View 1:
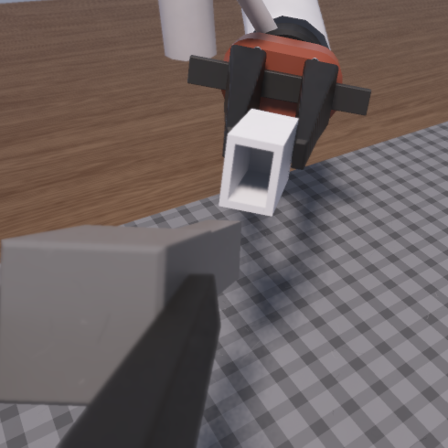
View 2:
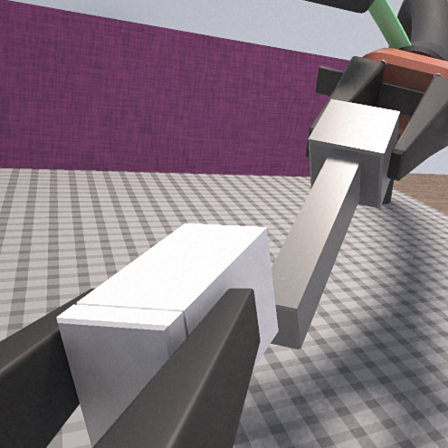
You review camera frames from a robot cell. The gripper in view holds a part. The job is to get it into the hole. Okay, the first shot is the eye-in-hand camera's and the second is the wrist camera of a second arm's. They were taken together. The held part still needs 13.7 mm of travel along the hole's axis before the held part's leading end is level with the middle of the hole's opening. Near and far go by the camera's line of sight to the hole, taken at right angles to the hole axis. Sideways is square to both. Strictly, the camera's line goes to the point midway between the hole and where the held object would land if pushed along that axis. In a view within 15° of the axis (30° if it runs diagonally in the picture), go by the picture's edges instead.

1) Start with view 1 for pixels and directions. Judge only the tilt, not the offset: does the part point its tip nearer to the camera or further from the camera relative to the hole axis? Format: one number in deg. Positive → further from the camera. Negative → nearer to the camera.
+18.5

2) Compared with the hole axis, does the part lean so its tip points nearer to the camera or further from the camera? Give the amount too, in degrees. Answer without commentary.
18.5° further

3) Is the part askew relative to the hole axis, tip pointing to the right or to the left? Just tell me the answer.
Right

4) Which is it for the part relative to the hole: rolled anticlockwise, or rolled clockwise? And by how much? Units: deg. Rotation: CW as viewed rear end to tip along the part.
9.5° anticlockwise

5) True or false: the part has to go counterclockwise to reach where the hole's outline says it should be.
False.

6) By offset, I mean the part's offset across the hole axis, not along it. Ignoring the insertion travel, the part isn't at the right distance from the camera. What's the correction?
Bring it closer to the camera.

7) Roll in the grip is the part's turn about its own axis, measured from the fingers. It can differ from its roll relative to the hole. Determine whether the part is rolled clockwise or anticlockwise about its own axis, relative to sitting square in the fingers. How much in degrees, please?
2.9° clockwise
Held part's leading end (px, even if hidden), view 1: (224, 248)
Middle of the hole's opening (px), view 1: (250, 176)
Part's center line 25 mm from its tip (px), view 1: (202, 259)
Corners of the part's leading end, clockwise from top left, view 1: (210, 221), (239, 222), (237, 275), (208, 274)
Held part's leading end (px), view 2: (277, 327)
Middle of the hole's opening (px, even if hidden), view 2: (233, 278)
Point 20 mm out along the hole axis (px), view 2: (267, 242)
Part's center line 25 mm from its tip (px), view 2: (307, 260)
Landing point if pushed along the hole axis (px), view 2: (256, 359)
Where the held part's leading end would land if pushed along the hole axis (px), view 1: (233, 231)

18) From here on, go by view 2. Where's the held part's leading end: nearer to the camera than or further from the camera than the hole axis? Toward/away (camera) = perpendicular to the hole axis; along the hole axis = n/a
Further
